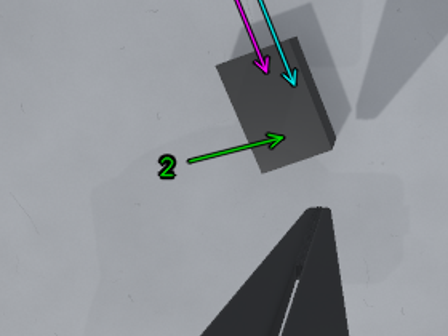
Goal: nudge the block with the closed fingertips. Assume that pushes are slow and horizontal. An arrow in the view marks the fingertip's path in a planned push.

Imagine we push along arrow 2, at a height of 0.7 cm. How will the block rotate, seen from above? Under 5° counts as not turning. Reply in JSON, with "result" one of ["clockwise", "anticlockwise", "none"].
{"result": "anticlockwise"}
